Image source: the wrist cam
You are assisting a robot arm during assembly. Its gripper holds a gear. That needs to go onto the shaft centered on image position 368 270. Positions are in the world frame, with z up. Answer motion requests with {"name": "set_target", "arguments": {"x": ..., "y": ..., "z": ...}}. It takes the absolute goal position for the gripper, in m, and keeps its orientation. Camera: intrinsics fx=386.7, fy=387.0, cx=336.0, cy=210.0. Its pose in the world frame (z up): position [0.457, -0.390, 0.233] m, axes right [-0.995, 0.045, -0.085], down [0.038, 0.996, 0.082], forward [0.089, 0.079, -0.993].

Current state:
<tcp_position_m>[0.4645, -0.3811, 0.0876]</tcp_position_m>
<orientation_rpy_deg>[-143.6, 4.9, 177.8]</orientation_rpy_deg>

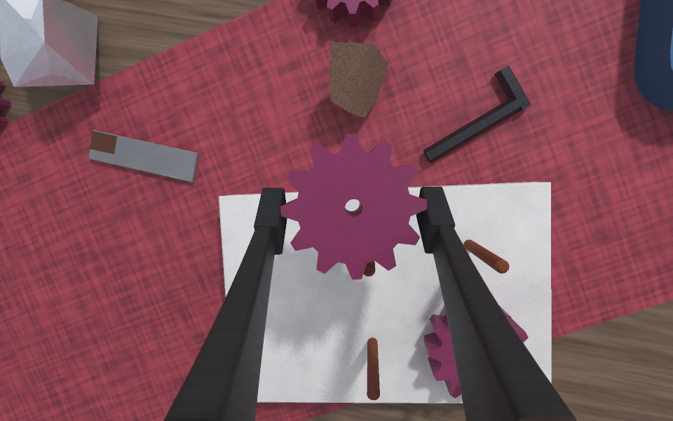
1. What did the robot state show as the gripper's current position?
[0.4645, -0.3811, 0.0876]
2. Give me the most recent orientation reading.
[-143.6, 4.9, 177.8]
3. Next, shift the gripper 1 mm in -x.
{"name": "set_target", "arguments": {"x": 0.4635, "y": -0.3811, "z": 0.0876}}
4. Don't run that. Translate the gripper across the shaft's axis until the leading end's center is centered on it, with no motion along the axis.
{"name": "set_target", "arguments": {"x": 0.4590, "y": -0.3533, "z": 0.0876}}
